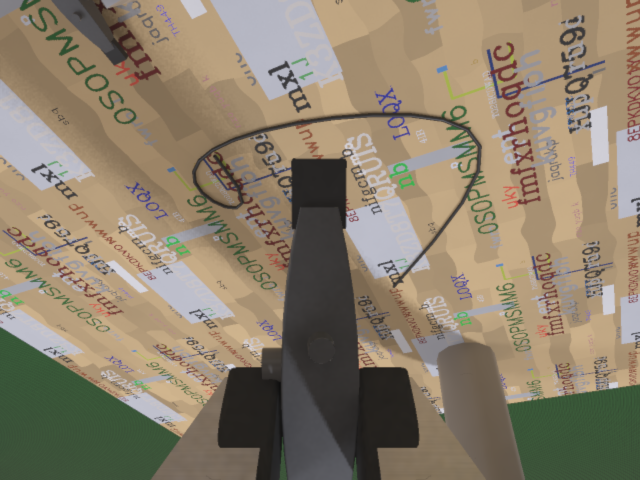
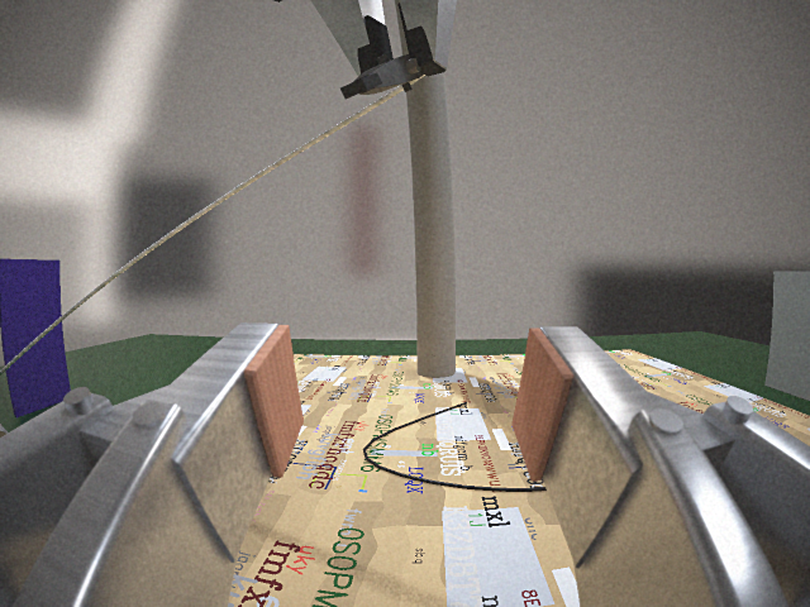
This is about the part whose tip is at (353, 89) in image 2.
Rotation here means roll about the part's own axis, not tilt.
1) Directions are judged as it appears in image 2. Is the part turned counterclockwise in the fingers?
Yes
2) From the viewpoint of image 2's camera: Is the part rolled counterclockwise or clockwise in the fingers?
Counterclockwise
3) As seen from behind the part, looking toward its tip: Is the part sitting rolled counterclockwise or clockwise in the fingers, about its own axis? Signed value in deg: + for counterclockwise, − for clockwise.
-4
